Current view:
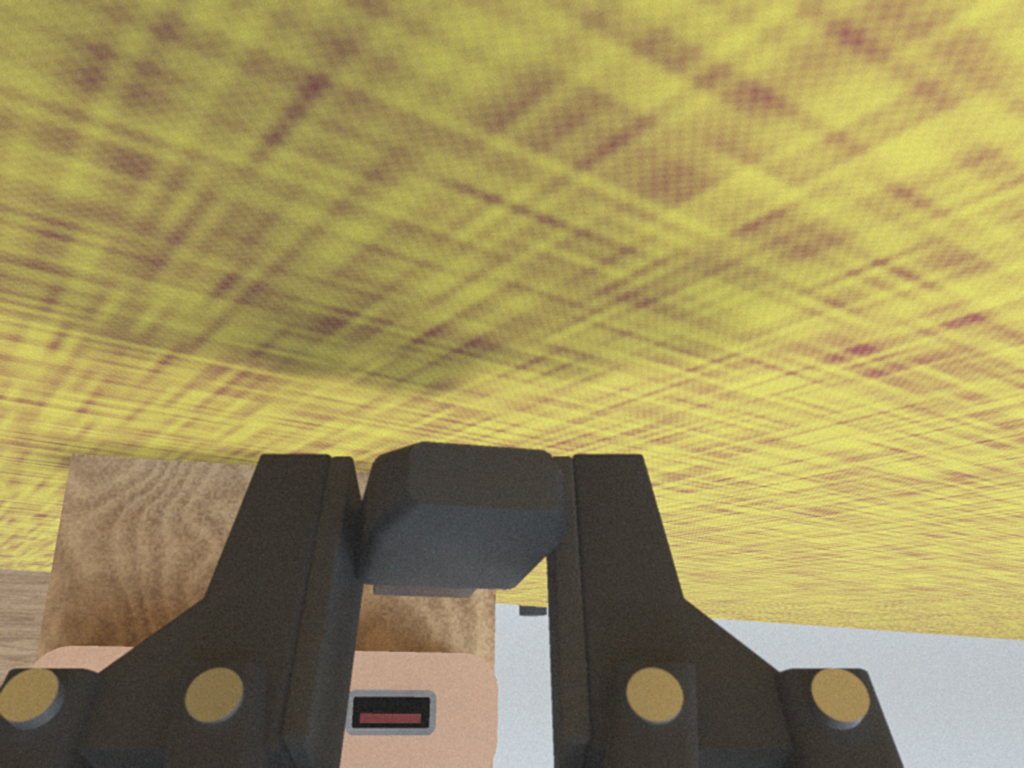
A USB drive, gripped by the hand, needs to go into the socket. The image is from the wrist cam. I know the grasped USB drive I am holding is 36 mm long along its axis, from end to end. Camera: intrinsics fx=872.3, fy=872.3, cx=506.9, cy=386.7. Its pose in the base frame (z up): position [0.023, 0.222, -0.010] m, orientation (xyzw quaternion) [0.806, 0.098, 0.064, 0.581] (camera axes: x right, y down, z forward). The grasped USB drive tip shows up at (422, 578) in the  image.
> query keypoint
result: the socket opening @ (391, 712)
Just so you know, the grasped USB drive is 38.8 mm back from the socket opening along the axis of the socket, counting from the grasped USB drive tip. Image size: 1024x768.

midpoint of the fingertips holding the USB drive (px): (454, 498)
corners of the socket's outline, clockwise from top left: (353, 696), (430, 696), (429, 728), (351, 728)
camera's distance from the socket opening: 14.9 cm
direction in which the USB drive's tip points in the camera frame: [-0.23, 0.44, 0.87]
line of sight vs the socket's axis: 7°
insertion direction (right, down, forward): [-0.23, 0.31, 0.92]
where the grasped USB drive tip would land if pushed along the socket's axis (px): (388, 603)

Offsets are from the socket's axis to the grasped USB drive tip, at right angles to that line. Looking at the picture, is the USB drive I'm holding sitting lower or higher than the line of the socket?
higher

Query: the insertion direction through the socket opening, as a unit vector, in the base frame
[0.00, -1.00, 0.00]

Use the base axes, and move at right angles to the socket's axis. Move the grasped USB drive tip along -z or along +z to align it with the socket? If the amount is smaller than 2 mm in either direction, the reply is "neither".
+z

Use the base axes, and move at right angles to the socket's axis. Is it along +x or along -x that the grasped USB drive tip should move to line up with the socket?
+x

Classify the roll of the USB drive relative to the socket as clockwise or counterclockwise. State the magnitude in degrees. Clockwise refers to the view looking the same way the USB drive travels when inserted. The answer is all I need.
0°

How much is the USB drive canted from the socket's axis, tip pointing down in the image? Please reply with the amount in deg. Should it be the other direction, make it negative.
8

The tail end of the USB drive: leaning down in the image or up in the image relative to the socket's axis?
up

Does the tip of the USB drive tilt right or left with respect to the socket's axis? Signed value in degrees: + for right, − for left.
0

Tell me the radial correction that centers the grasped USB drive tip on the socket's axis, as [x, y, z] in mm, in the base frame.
[1.4, 0.0, 16.8]

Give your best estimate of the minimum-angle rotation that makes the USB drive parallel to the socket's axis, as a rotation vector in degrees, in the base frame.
[8, 0, 0]
